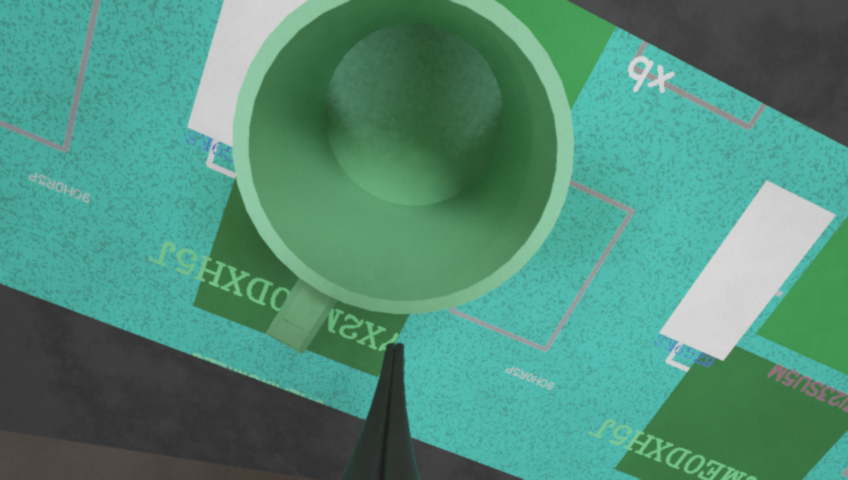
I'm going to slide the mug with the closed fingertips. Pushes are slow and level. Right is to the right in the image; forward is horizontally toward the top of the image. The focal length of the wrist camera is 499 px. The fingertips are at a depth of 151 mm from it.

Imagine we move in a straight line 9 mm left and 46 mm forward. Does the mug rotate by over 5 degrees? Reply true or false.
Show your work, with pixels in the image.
The push goes from (395, 349) to (360, 203).
In the image, it goes mostly up.
The center of mass is at (400, 148). Projected to the push's height, it's at (394, 165).
The push's line passes left of the center of mass.
Pushing up, left of the center of mass, turns it clockwise.
Answer: true

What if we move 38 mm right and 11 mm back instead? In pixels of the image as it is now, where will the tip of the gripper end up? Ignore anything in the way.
(517, 380)

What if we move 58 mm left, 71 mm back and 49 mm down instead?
(276, 425)

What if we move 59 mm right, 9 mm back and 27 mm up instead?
(620, 439)

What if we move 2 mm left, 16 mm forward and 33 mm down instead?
(393, 260)
